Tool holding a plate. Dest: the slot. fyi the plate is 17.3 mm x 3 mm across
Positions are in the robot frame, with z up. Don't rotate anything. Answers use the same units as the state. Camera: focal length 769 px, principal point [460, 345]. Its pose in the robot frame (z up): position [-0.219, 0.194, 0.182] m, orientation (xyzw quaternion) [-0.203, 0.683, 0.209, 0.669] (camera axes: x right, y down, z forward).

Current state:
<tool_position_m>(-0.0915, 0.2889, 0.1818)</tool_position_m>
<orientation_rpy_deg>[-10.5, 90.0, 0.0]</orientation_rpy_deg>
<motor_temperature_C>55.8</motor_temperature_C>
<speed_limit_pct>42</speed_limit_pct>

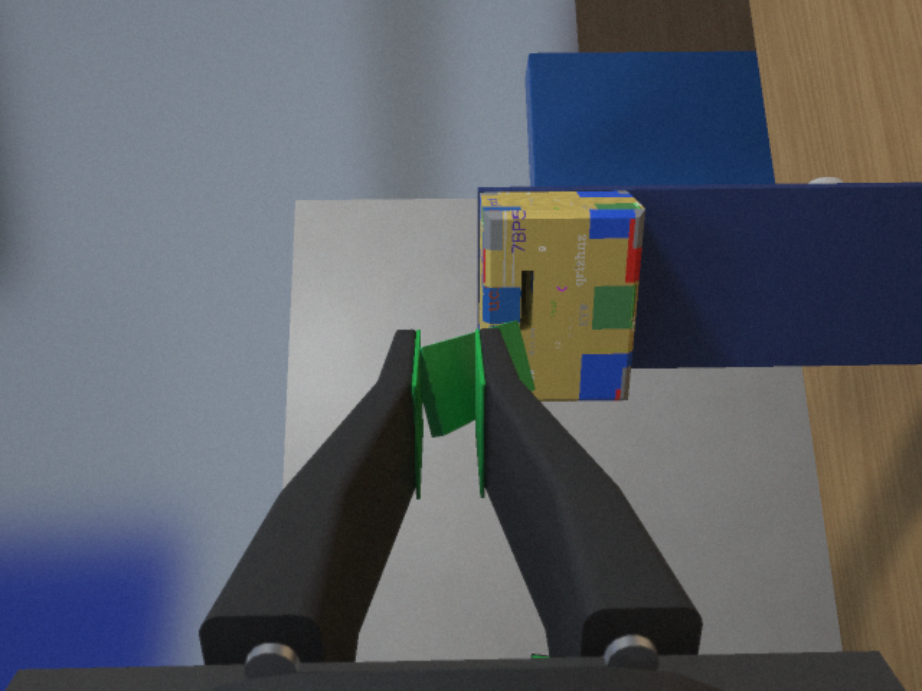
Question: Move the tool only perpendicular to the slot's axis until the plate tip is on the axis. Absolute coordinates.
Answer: (-0.0909, 0.2856, 0.1777)
